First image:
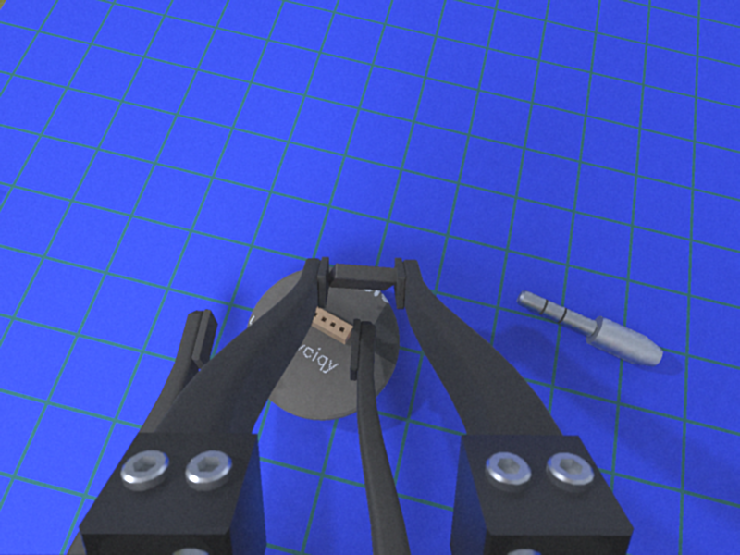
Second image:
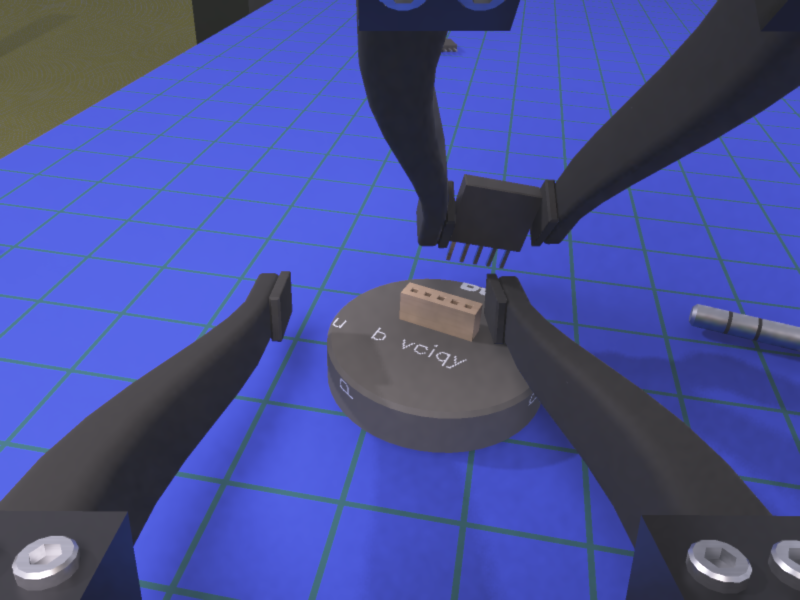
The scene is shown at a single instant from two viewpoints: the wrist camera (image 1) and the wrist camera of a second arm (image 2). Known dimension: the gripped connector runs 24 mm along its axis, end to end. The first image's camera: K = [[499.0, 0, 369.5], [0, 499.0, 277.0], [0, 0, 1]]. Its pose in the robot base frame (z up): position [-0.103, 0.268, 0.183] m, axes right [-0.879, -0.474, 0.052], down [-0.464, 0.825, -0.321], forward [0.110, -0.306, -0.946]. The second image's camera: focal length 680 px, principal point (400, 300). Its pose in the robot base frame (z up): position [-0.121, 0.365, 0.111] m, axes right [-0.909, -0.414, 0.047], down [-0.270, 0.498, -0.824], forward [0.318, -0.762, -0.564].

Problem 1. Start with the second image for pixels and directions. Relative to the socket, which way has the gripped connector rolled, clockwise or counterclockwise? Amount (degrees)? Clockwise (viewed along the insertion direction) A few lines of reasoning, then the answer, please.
Across its lower end, its midline runs from (445, 258) to (502, 267)
Matched to the socket, that would run from (447, 250) to (501, 275)
So it's rolled about 28° counterclockwise
Answer: counterclockwise, 28°

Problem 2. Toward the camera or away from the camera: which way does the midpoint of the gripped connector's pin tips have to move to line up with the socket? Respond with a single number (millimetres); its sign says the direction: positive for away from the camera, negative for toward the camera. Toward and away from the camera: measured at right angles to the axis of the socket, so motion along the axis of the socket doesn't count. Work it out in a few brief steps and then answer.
The second image: lower end at (474, 263), socket at (441, 298)
The first image: lower end at (352, 285), socket at (324, 319)
Let g be the gap along the axis, d the offset away from the second image's camera, and s the offset to the right in the second image
s ≈ 7.1 mm
In the second image it looks 9.6 mm out along the axis: 0.83 g + 0.56 d - 0.01 s = 9.6
In the first image it looks 9.6 mm out along the axis: 0.24 g + 0.9 d - 0.35 s = 9.6
Solving: g = 3.2 mm, d = 12.6 mm
Answer: -12.6

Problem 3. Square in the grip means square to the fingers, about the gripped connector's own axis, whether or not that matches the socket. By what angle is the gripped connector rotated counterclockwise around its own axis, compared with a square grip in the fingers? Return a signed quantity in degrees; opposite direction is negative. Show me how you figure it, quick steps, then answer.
Across its lower end, its midline runs from (445, 258) to (502, 267)
Square in the fingers, that would run from (445, 259) to (502, 266)
So it's rolled about 2° clockwise
Answer: -2

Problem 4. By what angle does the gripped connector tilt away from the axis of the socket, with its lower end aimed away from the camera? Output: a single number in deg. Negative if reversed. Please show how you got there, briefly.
Lower end at (474, 263)
20 mm back along its center line: (499, 198)
If it were straight, that would be at (483, 190)
The difference has a component of 3.9 px toward the camera
At about 1.82 px/mm, that's 3.9 / 1.82 = 2.1 mm
Its top leans asin(2.1 / 20) = 6° that way, so its lower end points away from the camera
Answer: 6

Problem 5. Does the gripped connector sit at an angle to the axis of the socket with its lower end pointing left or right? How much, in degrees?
left, 11°

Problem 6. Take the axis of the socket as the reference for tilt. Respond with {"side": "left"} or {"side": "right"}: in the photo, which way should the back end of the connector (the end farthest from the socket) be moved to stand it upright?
{"side": "left"}

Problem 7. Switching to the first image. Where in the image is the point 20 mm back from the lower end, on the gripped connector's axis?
(364, 275)

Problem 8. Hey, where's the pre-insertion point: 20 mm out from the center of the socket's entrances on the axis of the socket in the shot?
(321, 303)

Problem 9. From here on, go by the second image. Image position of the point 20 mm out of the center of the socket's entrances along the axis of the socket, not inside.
(448, 224)

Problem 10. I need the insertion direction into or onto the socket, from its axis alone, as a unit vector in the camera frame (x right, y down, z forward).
[-0.05, 0.82, 0.56]

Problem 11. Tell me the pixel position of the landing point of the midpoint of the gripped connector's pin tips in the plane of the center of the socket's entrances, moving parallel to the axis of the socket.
(473, 274)

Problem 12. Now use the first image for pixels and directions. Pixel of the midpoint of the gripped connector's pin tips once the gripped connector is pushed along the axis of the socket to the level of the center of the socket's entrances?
(352, 288)
